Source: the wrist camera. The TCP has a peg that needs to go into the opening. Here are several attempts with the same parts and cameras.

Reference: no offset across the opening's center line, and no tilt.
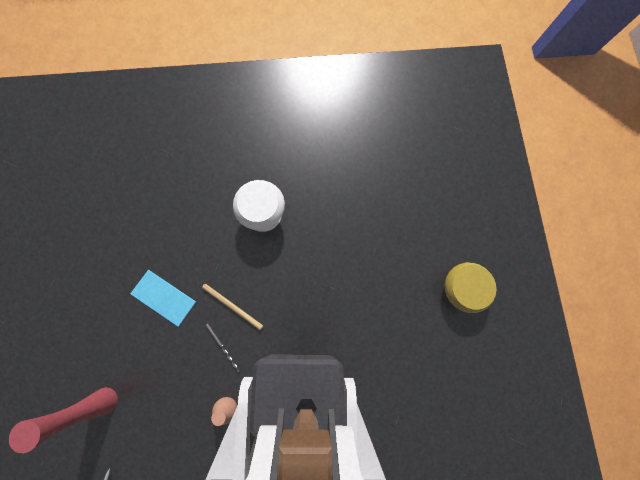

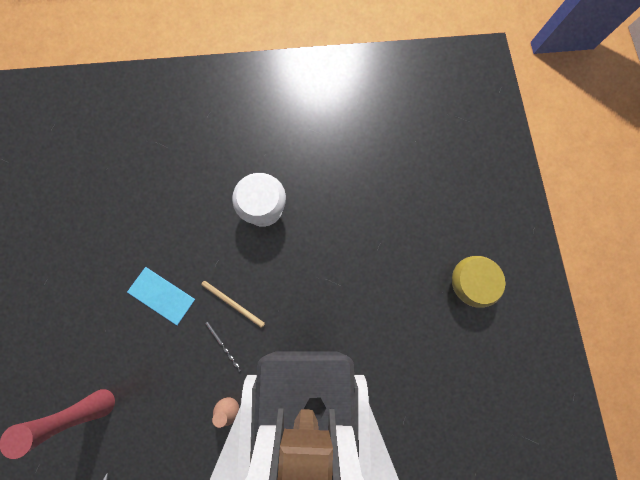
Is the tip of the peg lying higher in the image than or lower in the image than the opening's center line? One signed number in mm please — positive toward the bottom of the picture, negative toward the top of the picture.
+2.3
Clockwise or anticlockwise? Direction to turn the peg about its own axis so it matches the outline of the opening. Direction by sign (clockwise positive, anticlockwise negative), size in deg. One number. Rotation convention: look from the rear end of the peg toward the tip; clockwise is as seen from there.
-3
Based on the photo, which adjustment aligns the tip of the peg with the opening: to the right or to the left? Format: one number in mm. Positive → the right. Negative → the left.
+3.5
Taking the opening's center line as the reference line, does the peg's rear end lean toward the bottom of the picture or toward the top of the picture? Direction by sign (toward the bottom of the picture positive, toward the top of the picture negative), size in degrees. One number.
0
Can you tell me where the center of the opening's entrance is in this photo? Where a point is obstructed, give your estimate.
(315, 408)

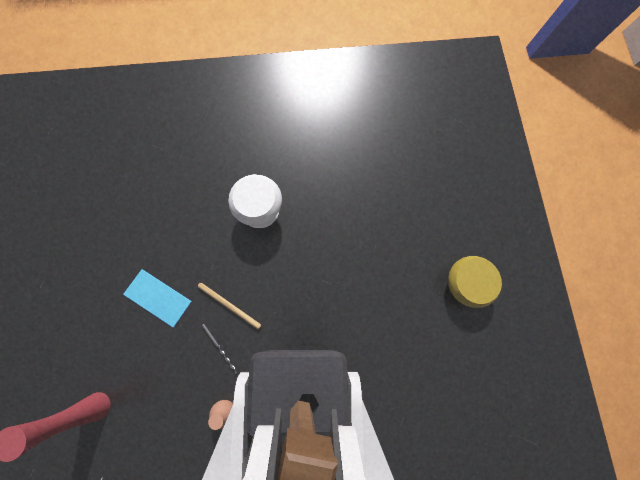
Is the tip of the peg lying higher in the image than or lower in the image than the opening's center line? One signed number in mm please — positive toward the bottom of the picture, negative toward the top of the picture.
+1.0
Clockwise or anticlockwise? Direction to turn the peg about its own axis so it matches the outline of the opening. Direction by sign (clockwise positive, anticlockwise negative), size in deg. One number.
-12
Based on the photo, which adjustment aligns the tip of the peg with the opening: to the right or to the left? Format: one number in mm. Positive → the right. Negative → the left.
+2.3
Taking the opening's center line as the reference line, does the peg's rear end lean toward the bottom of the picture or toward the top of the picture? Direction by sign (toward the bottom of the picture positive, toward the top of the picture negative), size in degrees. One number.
+6
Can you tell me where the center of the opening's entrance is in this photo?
(307, 404)
